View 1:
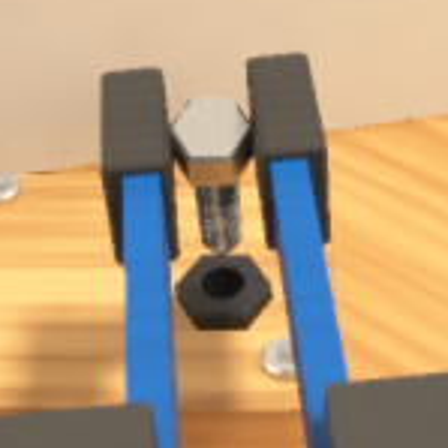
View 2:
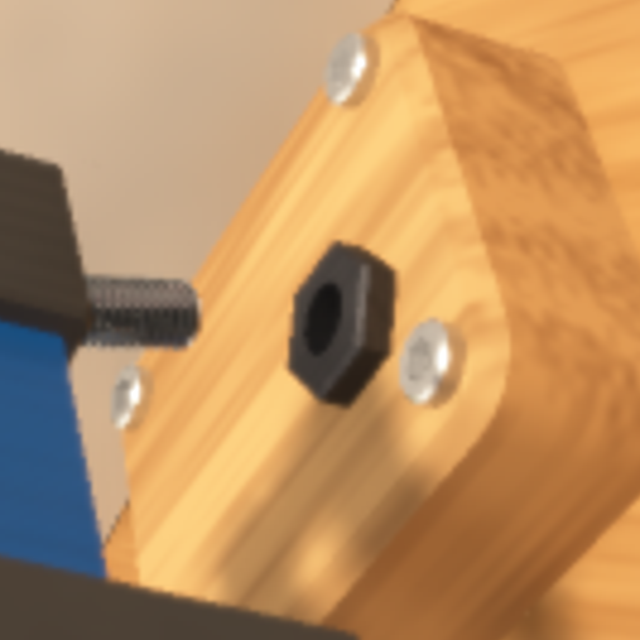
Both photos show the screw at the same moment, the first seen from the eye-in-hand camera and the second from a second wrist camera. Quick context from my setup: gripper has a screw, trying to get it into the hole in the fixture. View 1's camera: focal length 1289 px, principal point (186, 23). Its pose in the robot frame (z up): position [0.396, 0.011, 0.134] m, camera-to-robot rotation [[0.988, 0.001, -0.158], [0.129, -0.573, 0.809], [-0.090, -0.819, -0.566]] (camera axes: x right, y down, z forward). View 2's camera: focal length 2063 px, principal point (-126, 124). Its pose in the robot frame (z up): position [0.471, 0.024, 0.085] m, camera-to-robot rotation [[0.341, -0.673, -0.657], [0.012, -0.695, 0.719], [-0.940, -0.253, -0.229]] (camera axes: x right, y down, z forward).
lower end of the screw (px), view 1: (221, 236)
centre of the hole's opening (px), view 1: (222, 282)
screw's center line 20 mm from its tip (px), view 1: (212, 142)
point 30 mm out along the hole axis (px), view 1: (202, 90)
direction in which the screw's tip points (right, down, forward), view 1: [0.07, 0.61, 0.79]
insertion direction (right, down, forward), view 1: [0.09, 0.82, 0.57]
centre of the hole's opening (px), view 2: (322, 318)
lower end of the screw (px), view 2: (182, 314)
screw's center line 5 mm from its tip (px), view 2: (122, 312)
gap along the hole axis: 12 mm
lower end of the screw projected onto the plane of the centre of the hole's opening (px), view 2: (340, 354)
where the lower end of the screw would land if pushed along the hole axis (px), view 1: (229, 309)

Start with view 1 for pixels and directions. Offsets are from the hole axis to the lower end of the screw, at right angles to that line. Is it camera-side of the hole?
Yes.

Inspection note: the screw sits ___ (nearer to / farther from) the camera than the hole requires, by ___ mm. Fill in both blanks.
Nearer to, 4 mm

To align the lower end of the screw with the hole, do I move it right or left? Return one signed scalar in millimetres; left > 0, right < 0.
0

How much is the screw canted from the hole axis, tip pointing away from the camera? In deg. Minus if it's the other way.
18

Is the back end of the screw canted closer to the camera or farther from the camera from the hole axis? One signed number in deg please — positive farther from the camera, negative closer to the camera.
-18
